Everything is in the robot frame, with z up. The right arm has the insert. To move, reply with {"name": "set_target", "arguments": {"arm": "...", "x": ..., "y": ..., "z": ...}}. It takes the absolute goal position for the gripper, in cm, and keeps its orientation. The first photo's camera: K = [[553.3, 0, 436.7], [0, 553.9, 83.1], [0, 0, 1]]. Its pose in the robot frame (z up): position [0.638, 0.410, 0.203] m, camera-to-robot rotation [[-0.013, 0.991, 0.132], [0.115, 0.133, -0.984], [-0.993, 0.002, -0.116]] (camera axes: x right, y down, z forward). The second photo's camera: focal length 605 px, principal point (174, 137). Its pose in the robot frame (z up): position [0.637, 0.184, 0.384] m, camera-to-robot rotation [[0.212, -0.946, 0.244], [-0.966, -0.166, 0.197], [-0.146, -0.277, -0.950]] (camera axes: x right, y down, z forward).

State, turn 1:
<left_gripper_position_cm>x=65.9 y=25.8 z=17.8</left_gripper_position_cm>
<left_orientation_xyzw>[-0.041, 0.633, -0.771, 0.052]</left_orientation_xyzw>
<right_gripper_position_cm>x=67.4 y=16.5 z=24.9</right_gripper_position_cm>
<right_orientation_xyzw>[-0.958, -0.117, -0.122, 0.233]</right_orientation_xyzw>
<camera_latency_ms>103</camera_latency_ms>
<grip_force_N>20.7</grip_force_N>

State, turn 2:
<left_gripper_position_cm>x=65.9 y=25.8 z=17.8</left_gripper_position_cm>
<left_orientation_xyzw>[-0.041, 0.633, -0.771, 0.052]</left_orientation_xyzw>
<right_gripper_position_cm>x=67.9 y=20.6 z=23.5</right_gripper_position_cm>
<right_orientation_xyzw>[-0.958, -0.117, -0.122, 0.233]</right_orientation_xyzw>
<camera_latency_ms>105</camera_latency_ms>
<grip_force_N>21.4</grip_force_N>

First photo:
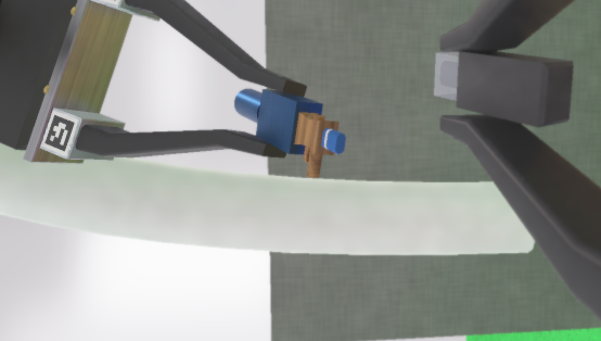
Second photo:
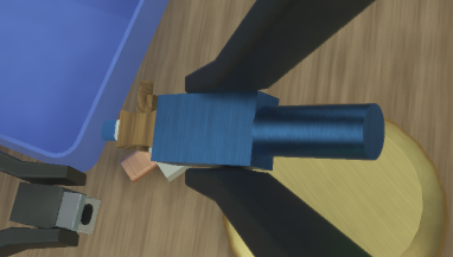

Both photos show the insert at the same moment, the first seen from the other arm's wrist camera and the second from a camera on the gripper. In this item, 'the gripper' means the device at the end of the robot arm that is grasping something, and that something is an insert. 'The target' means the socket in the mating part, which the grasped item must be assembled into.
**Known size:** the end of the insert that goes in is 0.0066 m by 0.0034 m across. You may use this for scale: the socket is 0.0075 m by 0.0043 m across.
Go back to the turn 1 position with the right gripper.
{"name": "set_target", "arguments": {"arm": "right", "x": 67.4, "y": 16.5, "z": 24.9}}
